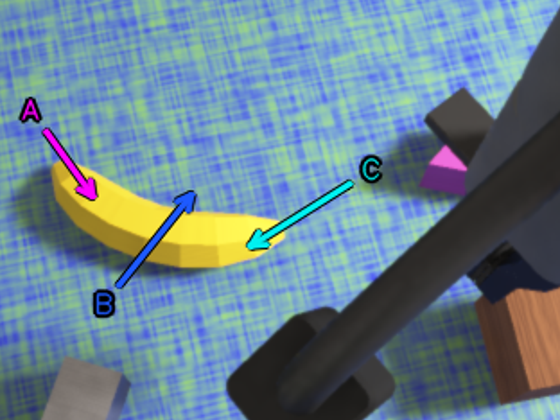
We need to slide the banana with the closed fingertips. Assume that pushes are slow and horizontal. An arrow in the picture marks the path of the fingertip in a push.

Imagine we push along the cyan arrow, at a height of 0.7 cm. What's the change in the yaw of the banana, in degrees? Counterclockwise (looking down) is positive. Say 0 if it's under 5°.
-13
